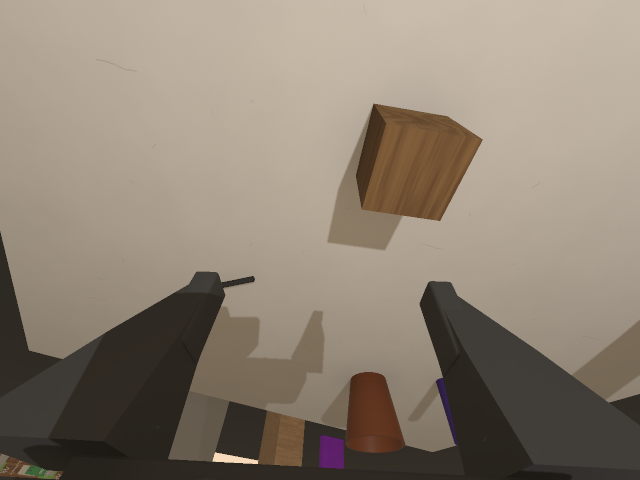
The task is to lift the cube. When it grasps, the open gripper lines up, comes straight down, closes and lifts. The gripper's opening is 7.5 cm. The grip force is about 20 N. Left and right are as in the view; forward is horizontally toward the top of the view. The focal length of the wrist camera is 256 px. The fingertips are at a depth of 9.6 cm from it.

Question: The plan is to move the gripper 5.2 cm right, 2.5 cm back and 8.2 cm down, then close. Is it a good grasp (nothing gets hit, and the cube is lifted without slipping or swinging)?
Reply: No

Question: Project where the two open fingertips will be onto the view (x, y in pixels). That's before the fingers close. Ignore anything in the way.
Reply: (346, 220) and (457, 225)

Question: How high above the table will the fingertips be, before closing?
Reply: 3.0 cm

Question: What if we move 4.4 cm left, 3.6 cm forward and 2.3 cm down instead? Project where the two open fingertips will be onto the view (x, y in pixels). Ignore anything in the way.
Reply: (101, 166) and (307, 174)

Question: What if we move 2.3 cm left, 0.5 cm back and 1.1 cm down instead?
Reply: (181, 271) and (358, 279)
